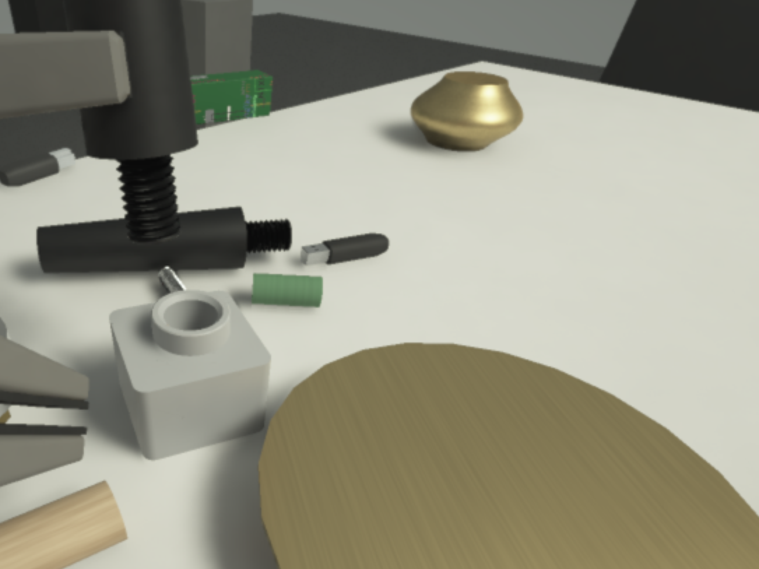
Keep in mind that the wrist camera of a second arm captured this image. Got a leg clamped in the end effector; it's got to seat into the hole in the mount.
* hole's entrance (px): (190, 310)
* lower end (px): (154, 235)
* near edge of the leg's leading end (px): (154, 244)
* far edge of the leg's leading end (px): (155, 228)
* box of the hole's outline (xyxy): [163, 295, 218, 327]
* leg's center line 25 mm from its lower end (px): (142, 142)
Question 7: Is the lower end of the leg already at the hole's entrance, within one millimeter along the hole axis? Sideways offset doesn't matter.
no
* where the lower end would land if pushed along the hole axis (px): (160, 303)
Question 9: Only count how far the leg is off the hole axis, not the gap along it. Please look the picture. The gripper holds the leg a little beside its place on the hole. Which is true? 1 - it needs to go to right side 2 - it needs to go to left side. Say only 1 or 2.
1
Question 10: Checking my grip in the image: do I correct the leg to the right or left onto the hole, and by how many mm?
Right, 10 mm
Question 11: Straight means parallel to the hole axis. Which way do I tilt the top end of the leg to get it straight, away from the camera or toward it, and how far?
Toward the camera, 9 degrees
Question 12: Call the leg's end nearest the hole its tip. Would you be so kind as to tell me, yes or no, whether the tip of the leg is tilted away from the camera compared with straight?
No
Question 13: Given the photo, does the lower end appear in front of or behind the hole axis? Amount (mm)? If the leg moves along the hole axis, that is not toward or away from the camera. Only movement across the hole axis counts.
5 mm behind
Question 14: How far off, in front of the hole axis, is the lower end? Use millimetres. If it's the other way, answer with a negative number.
-5
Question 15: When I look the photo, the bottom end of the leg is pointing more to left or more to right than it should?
right
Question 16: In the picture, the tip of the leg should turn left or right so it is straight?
left
